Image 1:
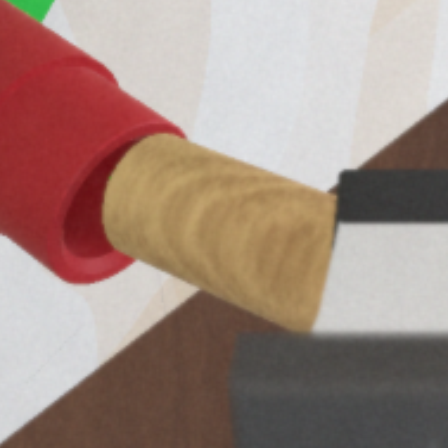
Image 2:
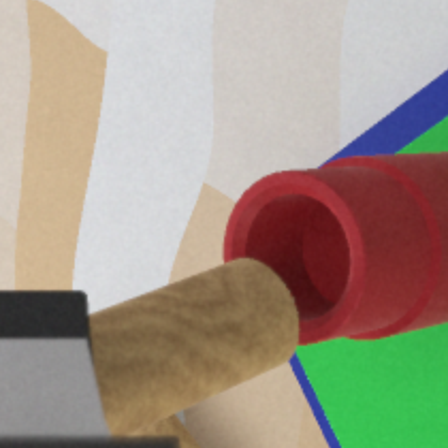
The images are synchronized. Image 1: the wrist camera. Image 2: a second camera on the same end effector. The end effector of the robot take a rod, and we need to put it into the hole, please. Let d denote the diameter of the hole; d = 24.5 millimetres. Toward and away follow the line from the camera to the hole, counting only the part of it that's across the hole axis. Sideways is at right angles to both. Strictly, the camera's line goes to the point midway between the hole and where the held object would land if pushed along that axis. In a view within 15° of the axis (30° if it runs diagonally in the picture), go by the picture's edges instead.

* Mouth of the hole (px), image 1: (124, 204)
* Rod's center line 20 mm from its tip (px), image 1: (232, 228)
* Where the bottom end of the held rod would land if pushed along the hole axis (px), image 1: (115, 172)
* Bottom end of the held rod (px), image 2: (263, 309)
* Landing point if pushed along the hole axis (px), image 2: (285, 305)
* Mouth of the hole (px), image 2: (288, 258)
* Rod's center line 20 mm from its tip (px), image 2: (182, 343)
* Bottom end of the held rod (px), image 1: (142, 191)

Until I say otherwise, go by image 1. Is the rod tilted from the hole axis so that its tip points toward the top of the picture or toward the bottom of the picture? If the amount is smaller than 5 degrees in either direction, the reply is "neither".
Down

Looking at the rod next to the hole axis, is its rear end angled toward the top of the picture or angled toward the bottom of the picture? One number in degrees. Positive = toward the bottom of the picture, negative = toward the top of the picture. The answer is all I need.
-10

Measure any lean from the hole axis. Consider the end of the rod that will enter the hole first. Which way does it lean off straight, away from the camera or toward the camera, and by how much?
Away from the camera, 9°

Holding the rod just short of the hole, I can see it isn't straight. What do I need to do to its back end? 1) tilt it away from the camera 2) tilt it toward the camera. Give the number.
1
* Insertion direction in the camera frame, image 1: [-0.79, -0.48, 0.39]
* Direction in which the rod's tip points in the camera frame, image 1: [-0.83, -0.28, 0.48]
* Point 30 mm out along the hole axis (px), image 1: (249, 294)
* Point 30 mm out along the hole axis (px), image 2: (177, 274)

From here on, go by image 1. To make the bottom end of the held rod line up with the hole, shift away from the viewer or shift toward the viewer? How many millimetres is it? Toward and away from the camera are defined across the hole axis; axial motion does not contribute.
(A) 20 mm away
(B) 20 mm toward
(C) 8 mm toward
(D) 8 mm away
D

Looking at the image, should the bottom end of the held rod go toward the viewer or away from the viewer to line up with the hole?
Away
